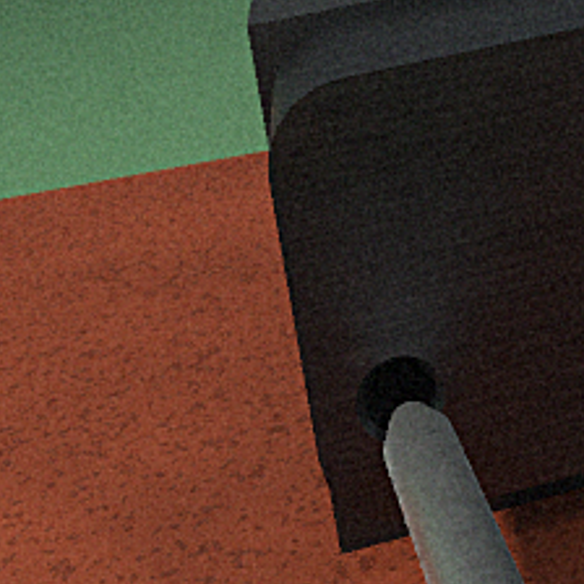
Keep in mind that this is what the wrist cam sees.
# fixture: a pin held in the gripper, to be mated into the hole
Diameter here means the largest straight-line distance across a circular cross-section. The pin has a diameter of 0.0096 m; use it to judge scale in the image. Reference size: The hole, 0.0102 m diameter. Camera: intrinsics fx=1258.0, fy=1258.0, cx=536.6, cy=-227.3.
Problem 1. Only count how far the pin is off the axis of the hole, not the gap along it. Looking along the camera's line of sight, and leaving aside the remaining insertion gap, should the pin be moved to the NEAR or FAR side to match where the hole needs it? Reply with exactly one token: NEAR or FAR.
NEAR
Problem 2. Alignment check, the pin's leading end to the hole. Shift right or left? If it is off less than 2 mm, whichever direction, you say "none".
none
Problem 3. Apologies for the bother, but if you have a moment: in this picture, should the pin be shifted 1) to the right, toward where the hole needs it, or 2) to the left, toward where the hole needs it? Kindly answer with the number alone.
2
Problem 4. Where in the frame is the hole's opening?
[400, 399]
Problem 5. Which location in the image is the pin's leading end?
[410, 422]
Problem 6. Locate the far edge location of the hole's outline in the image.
[406, 435]
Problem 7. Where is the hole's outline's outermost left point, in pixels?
[363, 408]
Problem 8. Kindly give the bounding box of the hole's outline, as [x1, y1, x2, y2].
[363, 363, 437, 436]
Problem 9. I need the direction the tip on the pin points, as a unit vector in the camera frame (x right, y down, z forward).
[-0.30, -0.02, 0.95]
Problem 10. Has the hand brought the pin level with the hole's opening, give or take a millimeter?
Yes
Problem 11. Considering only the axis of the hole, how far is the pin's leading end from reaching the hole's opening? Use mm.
1 mm
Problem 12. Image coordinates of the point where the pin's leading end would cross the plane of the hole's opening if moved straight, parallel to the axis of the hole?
[410, 420]
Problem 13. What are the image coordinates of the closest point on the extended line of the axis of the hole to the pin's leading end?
[400, 401]
